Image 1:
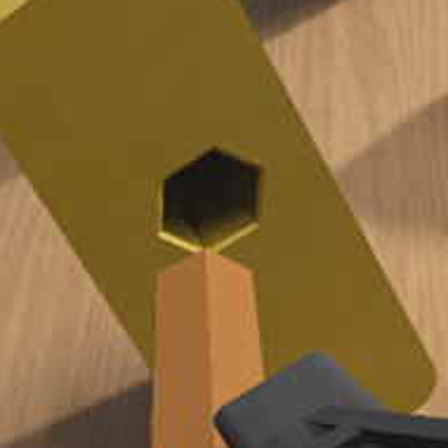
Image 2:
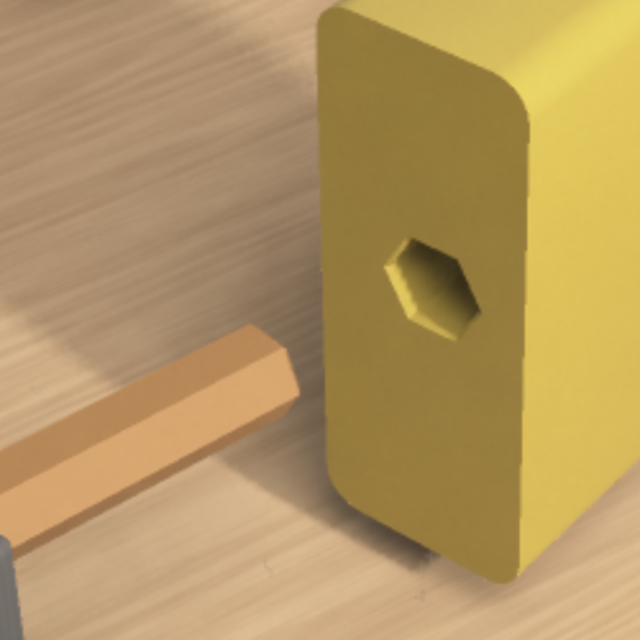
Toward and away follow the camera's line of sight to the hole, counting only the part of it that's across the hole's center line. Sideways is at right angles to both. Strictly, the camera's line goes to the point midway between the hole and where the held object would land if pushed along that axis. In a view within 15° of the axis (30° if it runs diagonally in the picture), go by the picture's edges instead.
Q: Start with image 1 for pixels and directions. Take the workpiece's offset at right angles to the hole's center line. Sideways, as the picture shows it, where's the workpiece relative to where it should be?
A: Too far left
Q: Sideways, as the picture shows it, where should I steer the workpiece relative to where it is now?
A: Further right
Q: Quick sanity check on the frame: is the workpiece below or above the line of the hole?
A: Below
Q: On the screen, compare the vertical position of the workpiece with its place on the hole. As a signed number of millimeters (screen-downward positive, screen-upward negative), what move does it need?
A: -4.0 mm
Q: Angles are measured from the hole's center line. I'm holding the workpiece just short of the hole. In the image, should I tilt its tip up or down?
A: Down
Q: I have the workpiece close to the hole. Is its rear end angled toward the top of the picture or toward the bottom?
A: Bottom
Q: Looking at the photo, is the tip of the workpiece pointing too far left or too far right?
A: It's pointing too far right.
